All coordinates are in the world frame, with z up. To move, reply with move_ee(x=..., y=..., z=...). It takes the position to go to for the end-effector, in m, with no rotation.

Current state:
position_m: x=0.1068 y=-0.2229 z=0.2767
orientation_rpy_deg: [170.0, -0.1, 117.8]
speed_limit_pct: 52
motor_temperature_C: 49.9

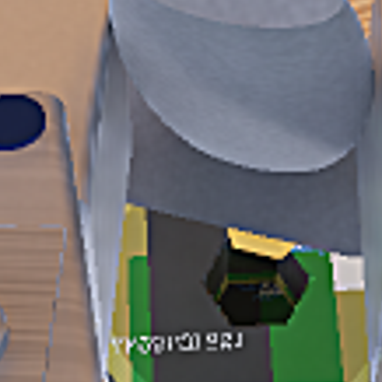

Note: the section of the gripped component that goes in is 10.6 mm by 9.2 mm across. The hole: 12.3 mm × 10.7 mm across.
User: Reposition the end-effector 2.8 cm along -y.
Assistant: move_ee(x=0.1068, y=-0.2509, z=0.2767)
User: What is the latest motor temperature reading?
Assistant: 49.9 C
